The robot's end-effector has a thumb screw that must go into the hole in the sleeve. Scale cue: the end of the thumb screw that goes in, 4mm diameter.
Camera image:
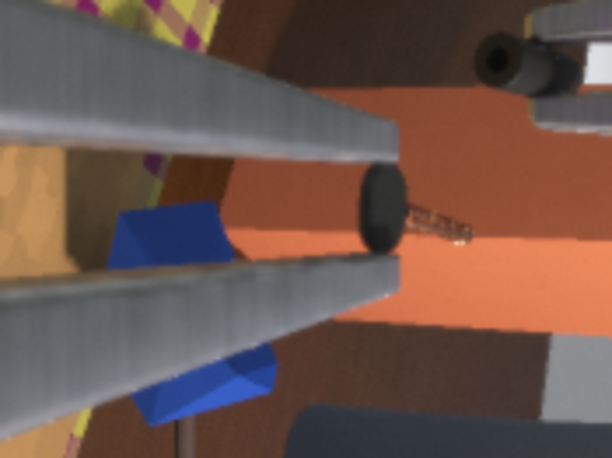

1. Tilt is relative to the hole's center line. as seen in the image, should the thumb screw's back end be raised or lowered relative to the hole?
it should be lowered.
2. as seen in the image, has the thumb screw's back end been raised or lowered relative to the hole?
it's been raised.
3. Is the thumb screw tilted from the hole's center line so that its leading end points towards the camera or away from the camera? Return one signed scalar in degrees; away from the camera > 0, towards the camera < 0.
-2
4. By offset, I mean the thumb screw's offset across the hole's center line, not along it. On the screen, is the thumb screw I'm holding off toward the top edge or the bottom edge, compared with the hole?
bottom
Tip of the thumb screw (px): (465, 234)
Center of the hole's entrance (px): (497, 60)
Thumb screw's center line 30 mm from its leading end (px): (374, 204)
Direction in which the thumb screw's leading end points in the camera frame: [0.47, 0.15, 0.87]
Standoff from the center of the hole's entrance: 11 mm
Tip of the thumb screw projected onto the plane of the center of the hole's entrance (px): (492, 232)
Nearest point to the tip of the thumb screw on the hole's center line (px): (471, 52)
